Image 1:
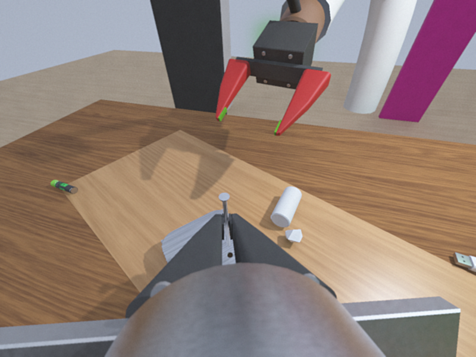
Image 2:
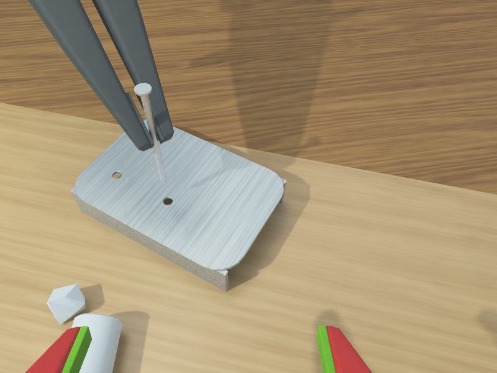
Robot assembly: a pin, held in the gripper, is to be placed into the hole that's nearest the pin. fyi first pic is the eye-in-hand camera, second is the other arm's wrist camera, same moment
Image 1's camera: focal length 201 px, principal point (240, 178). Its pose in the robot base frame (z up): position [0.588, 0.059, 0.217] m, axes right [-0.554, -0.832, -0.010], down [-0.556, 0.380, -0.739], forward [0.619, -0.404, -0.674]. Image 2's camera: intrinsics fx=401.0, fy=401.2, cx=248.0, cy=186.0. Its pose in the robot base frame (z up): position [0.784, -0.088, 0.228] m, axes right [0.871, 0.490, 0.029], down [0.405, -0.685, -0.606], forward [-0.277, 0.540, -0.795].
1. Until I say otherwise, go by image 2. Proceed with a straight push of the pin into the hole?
Yes. It's lined up and straight, so slide it straight in.
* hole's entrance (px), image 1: (230, 254)
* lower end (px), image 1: (228, 247)
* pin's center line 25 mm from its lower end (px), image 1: (227, 232)
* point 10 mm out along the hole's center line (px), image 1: (229, 249)
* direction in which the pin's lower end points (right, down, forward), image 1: [0.01, 0.74, 0.67]
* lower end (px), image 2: (164, 184)
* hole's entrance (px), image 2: (167, 200)
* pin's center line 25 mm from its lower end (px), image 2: (158, 156)
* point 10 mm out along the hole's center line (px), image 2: (165, 191)
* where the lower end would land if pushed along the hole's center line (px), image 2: (168, 200)
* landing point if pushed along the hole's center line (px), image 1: (229, 255)
